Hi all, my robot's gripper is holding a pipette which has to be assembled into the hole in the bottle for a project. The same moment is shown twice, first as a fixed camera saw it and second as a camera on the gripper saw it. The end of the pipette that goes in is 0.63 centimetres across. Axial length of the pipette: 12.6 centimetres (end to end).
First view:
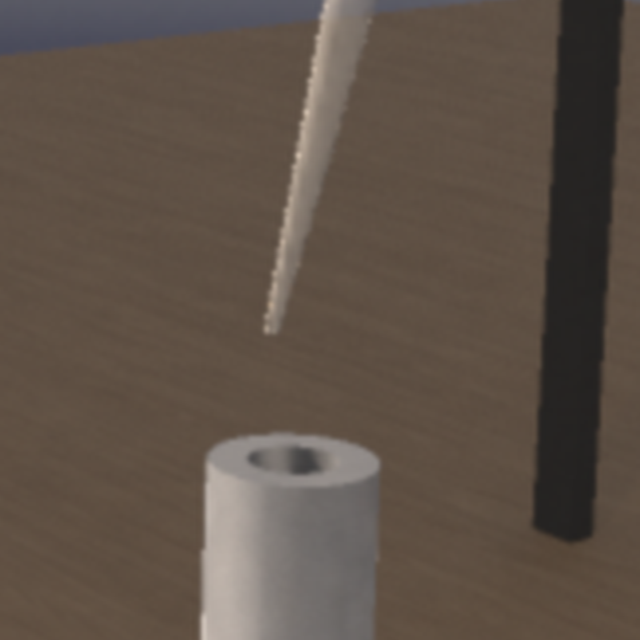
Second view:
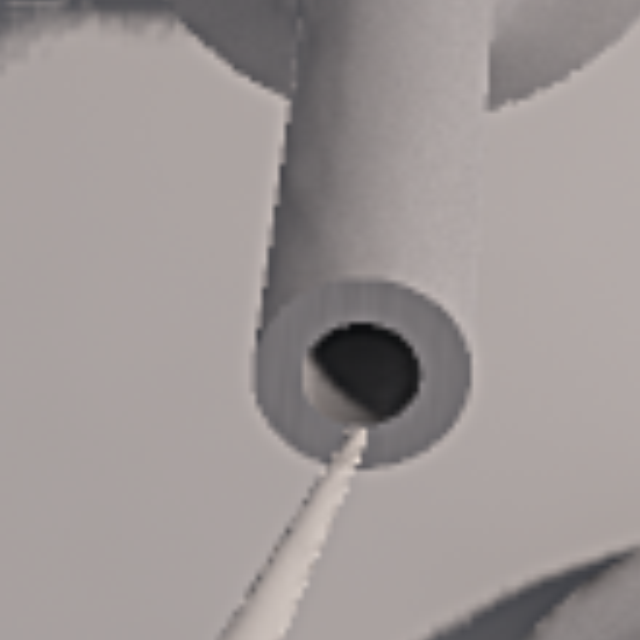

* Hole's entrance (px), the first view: (293, 460)
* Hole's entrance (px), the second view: (361, 375)
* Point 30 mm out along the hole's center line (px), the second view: (336, 625)
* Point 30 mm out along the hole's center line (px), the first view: (305, 128)

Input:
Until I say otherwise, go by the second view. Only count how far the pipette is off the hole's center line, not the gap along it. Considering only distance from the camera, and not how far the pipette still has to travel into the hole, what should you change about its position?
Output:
Move it farther from the camera

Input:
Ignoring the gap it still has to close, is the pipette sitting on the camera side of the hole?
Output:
Yes
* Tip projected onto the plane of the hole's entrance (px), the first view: (267, 465)
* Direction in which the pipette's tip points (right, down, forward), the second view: [0.40, -0.65, 0.65]
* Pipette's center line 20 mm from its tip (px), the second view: (268, 606)
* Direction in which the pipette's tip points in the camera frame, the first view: [-0.17, 0.91, 0.37]
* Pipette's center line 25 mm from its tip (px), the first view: (335, 65)

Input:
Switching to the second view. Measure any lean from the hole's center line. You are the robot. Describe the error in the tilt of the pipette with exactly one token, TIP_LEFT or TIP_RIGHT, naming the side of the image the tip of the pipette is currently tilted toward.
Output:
TIP_RIGHT

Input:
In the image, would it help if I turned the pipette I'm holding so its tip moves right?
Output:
No
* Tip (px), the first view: (272, 330)
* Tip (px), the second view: (358, 434)

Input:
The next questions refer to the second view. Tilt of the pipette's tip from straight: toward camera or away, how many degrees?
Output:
Toward, 2°
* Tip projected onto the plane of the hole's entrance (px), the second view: (367, 338)

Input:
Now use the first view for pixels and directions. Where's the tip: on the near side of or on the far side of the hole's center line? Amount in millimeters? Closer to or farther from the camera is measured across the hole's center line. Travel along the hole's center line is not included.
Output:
Near side, 1.9 mm

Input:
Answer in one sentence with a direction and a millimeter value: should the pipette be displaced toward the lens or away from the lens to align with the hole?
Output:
It should be displaced 1.9 mm away from the lens.

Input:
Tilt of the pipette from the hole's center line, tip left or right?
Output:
Left

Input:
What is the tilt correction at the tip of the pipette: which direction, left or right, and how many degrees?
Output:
Right, 10°
